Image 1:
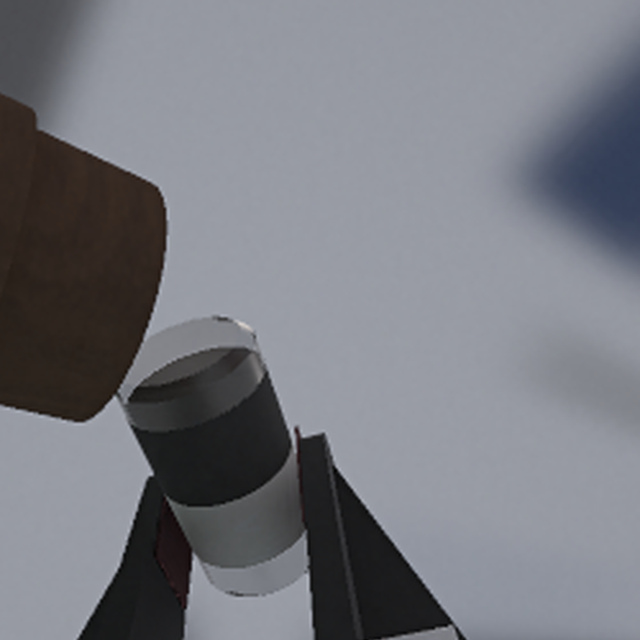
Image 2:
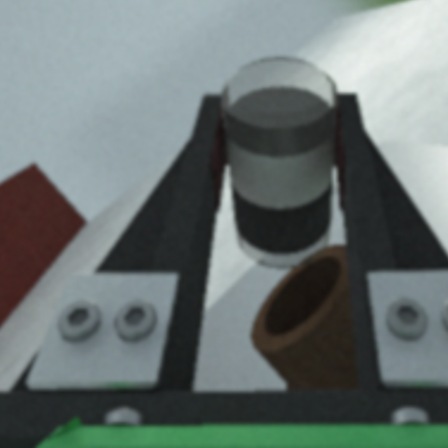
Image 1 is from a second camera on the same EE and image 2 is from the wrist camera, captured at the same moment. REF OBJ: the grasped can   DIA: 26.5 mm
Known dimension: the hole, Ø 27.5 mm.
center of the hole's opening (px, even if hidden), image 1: (106, 301)
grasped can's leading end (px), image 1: (179, 349)
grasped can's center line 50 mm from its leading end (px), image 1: (263, 549)
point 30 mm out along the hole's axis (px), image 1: (265, 356)
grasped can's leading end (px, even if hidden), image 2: (283, 231)
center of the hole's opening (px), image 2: (301, 293)
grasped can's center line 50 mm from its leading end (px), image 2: (279, 86)
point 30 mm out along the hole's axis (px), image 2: (233, 213)
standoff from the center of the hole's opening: 16.7 mm
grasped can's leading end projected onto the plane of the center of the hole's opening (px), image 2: (321, 275)
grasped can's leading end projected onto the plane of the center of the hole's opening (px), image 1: (87, 319)
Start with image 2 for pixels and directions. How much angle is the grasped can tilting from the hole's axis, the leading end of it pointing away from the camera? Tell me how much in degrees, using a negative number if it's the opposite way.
40
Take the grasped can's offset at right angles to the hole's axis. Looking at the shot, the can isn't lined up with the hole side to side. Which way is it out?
Right
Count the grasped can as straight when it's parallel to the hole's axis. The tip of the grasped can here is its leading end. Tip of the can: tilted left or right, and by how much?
Left by 23°
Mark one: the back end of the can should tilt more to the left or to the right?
left
